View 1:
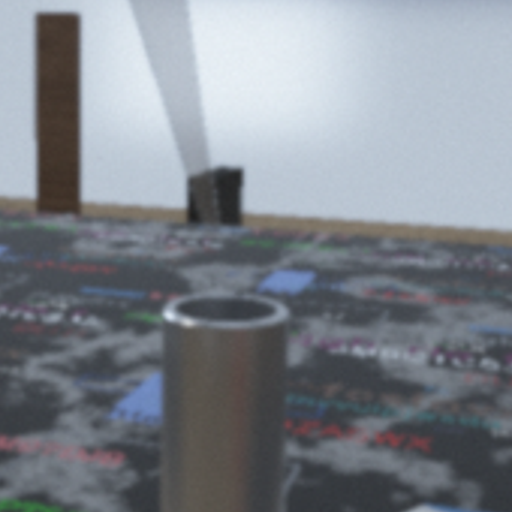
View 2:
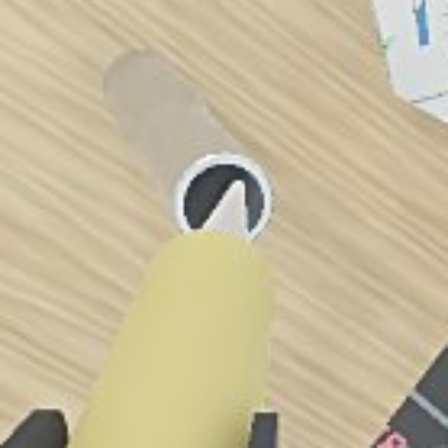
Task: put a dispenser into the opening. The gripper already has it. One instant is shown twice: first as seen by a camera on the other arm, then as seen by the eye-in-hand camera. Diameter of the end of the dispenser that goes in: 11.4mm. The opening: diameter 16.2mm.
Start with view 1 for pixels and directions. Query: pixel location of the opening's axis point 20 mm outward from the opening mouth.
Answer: (228, 182)
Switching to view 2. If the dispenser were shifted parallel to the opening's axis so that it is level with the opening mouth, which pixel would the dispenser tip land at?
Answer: (227, 173)
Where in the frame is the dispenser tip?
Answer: (238, 186)
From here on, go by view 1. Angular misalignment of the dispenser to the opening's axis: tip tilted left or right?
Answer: right
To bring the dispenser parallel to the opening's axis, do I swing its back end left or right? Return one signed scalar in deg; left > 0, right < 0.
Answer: -13
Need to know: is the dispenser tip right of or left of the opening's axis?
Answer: left
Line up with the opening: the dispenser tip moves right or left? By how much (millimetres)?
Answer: right, 2.1 mm
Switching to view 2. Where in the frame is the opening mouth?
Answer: (224, 204)
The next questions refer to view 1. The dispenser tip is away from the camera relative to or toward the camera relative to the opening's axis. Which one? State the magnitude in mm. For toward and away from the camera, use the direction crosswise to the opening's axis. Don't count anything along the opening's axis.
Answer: away, 5.9 mm
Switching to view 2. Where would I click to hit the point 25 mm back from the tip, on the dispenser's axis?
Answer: (227, 225)
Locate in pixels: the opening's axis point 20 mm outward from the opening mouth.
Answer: (244, 233)
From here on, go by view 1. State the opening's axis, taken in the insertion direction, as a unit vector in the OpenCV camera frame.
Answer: [-0.01, 0.99, 0.14]
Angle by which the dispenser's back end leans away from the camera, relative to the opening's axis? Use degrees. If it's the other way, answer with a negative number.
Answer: -7
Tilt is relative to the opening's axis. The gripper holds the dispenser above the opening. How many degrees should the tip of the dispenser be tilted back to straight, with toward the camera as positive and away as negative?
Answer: +7°
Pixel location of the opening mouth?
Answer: (225, 308)
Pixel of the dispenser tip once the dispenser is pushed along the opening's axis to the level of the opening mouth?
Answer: (213, 299)
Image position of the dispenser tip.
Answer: (214, 236)
